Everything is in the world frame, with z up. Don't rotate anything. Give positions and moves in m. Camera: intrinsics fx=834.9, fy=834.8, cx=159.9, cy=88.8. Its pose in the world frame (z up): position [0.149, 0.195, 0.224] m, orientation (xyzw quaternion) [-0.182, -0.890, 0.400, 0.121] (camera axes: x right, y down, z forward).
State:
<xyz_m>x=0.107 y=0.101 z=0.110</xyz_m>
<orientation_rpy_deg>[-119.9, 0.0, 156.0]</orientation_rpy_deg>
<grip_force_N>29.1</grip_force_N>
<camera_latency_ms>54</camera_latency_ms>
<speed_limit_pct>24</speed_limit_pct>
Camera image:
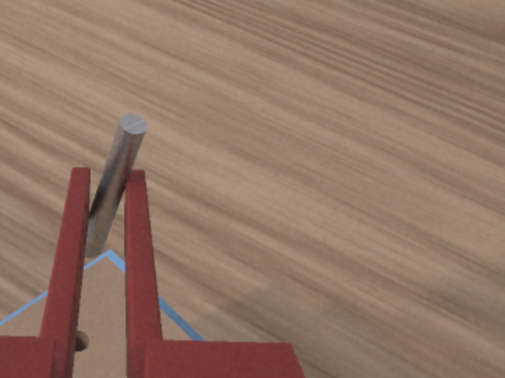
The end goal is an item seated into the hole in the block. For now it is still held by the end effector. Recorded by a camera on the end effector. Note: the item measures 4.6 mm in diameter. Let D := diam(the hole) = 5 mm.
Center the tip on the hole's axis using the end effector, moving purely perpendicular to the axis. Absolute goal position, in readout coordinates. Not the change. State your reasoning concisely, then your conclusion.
Now at x=0.107 y=0.101 z=0.110
Move by x=0.003 y=0.003 z=0.000
x: 0.107 + 0.003 = 0.110
y: 0.101 + 0.003 = 0.104
z: 0.110 + 0.000 = 0.110
Final answer: x=0.110 y=0.104 z=0.110
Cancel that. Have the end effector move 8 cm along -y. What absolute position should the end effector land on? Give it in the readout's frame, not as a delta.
x=0.107 y=0.021 z=0.110
